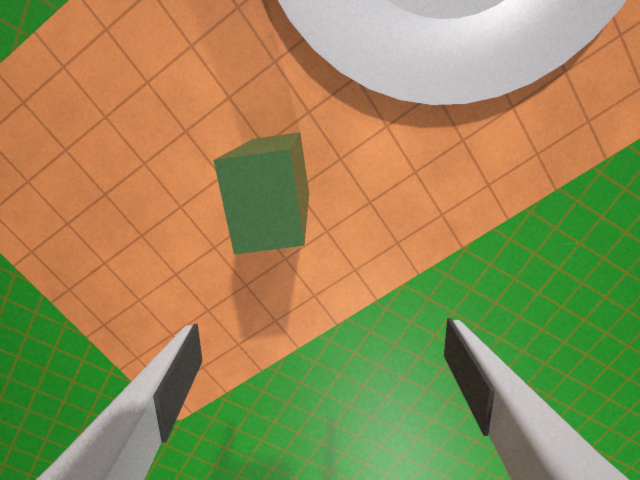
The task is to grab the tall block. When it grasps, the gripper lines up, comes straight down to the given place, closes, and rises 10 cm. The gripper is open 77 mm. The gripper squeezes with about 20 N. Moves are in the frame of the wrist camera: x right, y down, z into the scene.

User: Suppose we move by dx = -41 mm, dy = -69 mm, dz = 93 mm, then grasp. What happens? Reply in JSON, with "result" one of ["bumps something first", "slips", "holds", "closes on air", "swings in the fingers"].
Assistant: {"result": "holds"}

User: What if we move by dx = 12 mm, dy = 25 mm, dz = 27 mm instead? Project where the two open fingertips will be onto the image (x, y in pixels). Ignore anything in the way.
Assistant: [252, 389] and [454, 384]

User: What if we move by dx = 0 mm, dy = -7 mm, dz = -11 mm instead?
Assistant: [189, 327] and [456, 322]

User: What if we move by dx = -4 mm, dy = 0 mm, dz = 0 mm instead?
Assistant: [186, 342] and [431, 337]
